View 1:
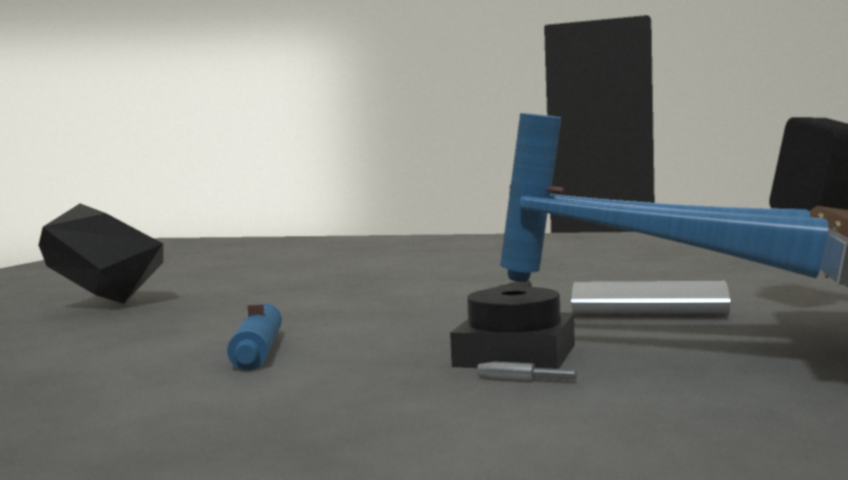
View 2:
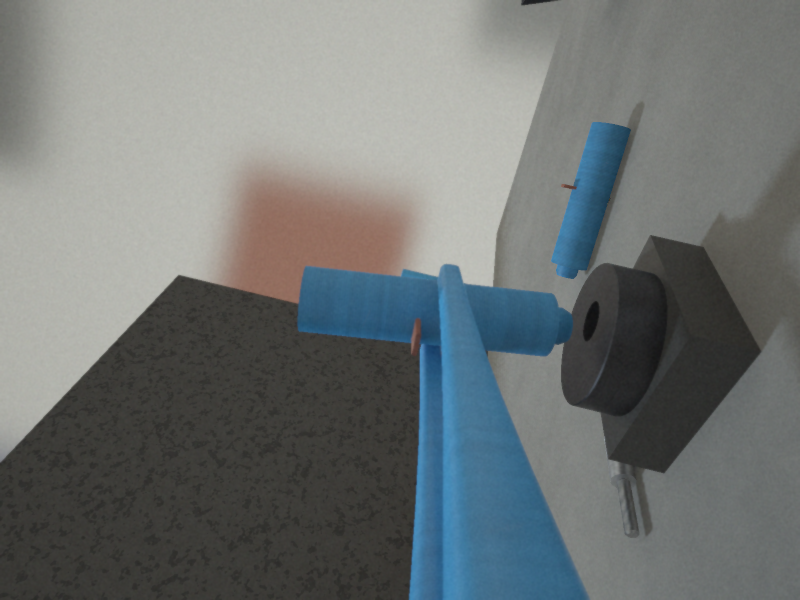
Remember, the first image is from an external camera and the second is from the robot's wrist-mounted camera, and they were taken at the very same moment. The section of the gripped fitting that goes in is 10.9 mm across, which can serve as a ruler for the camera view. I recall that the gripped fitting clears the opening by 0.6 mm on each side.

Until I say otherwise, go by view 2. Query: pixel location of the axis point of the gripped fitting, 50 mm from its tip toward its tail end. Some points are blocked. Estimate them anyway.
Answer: [395, 308]
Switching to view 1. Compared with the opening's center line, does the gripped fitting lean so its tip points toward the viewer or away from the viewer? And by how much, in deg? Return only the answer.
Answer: Away, 3.7°
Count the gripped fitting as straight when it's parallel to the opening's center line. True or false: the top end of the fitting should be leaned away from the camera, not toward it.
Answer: True
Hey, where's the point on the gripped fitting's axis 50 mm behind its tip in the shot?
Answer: [532, 173]
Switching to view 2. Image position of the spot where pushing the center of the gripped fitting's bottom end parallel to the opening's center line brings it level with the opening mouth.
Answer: [589, 332]
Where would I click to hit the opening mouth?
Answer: [591, 321]
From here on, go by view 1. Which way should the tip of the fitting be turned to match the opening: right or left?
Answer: Right
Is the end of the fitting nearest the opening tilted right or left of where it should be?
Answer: left
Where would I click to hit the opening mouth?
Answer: [513, 293]
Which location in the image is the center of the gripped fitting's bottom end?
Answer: [518, 279]
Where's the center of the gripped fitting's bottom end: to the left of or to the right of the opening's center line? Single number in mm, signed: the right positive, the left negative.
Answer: 2
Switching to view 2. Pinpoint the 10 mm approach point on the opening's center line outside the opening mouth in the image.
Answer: [557, 313]
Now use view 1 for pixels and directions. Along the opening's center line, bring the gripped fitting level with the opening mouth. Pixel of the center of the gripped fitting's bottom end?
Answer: [518, 293]
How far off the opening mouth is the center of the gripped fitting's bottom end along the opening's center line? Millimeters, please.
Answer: 7 mm
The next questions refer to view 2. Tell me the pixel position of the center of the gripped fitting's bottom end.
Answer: [566, 326]
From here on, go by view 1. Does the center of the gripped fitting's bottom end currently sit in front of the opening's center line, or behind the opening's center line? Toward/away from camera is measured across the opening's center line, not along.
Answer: In front
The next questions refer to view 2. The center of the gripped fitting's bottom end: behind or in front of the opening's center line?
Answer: In front
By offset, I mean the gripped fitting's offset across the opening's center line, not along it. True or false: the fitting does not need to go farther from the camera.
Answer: False
